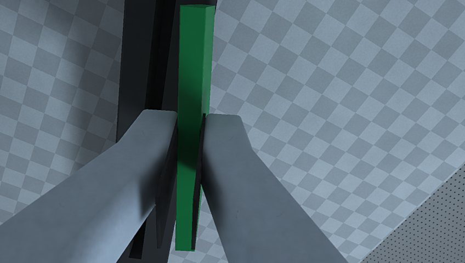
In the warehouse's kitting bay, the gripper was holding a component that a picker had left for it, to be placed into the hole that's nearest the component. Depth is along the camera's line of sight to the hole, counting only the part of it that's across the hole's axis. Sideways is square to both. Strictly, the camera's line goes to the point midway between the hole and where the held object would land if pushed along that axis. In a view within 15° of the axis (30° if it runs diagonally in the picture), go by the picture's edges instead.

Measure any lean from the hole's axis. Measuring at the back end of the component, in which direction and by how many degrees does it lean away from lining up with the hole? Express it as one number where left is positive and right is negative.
+3°

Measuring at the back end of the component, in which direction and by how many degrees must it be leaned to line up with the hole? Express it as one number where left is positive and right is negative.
-3°

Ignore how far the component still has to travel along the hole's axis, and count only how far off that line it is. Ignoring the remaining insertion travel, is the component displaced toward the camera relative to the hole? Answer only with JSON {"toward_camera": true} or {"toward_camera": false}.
{"toward_camera": false}

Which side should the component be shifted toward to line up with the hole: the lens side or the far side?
the lens side

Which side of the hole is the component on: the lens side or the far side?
the far side

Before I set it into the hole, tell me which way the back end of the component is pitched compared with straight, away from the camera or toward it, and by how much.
Toward the camera by 7°

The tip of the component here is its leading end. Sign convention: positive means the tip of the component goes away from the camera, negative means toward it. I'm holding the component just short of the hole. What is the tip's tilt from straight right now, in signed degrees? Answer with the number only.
7

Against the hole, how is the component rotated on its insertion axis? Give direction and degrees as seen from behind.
Anticlockwise 8°

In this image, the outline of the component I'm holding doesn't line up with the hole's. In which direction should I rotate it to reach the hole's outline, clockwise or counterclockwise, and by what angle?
Clockwise, 8°.

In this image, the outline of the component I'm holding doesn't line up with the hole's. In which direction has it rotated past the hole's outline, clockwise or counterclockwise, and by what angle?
Counterclockwise, 8°.

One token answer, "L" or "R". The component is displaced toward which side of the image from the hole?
R

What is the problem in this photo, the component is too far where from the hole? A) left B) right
B
